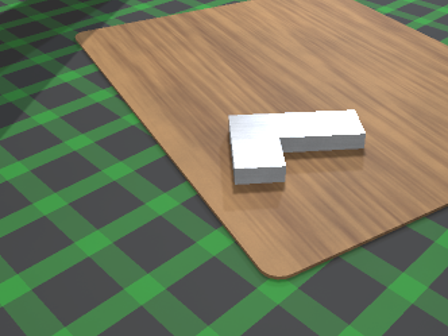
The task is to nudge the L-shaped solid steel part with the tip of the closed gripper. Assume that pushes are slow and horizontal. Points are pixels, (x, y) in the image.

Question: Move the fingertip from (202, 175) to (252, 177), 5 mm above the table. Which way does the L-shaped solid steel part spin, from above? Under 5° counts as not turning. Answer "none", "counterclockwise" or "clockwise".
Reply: counterclockwise
